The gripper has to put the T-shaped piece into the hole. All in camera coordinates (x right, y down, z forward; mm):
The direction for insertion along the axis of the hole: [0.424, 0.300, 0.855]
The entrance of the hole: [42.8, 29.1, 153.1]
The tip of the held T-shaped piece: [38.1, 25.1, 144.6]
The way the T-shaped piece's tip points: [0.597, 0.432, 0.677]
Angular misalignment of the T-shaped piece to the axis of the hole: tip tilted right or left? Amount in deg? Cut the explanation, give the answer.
right, 12 deg
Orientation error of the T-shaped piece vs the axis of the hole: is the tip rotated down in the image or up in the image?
down
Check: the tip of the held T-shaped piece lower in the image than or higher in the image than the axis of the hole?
higher
